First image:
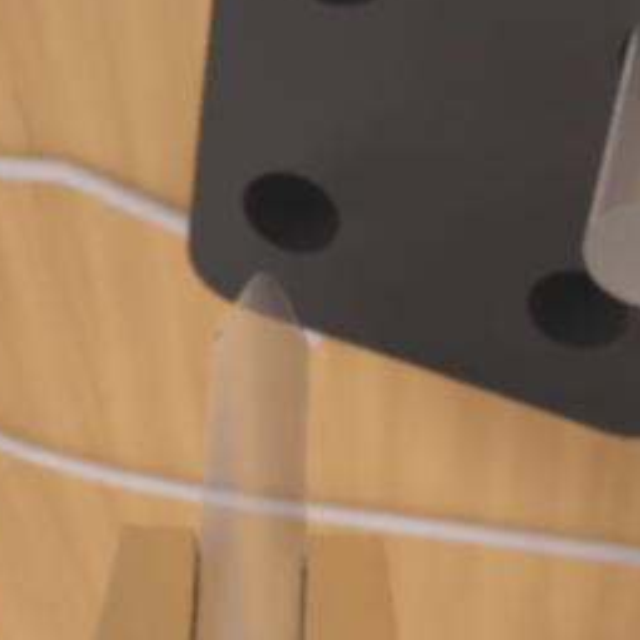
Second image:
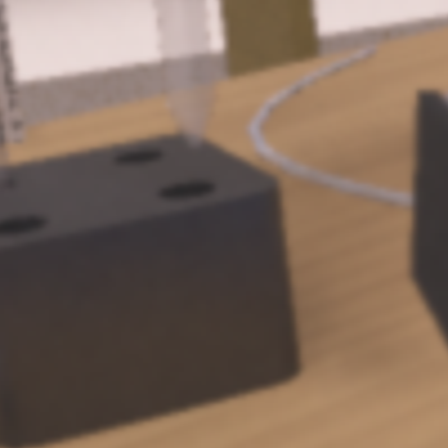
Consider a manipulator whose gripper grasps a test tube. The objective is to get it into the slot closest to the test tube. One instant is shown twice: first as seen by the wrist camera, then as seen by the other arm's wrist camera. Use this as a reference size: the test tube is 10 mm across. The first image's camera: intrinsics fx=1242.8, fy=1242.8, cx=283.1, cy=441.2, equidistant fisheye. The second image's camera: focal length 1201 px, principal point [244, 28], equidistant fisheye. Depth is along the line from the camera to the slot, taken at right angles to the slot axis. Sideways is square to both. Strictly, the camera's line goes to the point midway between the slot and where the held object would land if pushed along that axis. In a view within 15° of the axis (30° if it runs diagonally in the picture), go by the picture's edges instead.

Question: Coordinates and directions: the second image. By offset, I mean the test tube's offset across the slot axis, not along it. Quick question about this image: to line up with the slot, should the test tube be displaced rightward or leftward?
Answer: It should be displaced leftward.

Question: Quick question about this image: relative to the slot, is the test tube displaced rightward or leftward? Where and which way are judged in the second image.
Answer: It's displaced rightward.

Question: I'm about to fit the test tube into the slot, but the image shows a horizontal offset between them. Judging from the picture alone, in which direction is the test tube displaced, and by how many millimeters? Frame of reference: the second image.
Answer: Right, 2.9 mm.

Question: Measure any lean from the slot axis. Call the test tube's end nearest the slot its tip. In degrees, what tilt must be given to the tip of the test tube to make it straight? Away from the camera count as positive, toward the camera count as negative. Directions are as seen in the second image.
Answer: +19°

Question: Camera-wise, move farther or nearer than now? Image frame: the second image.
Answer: Nearer

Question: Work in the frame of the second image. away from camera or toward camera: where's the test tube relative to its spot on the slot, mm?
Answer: away from camera, 1.0 mm

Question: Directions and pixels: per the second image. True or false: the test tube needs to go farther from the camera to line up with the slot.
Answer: False
